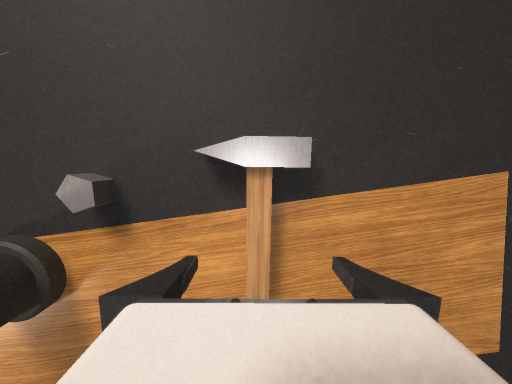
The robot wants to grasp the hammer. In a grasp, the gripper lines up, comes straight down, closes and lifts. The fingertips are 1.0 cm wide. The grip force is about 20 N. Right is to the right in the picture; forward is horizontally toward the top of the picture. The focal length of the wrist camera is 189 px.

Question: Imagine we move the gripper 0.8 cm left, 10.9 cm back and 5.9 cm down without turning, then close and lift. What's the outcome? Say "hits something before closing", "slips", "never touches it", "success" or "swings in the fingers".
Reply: never touches it

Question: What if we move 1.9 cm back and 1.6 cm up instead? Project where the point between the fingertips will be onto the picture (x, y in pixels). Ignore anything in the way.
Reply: (266, 299)

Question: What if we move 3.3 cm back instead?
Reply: (265, 302)

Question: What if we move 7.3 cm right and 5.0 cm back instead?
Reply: (358, 321)

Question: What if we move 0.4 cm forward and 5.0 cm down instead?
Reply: (262, 232)
